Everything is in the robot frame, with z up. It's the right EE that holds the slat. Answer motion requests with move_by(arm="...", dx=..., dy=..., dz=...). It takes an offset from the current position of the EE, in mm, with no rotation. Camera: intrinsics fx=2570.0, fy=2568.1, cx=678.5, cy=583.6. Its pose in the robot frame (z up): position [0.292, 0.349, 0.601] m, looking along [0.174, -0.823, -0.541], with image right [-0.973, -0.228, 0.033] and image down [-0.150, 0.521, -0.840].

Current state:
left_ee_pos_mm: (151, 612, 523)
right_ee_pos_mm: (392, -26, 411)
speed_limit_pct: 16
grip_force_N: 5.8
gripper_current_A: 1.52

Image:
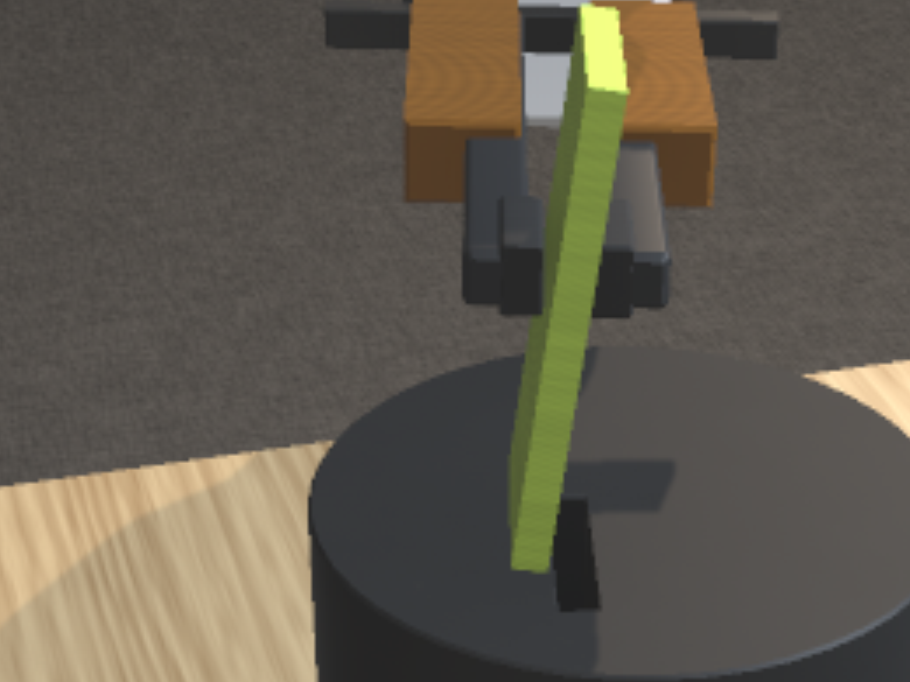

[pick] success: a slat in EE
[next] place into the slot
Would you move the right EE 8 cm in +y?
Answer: move_by(arm="right", dx=0, dy=80, dz=0)

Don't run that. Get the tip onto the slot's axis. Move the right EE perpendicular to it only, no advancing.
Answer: move_by(arm="right", dx=-7, dy=-5, dz=0)
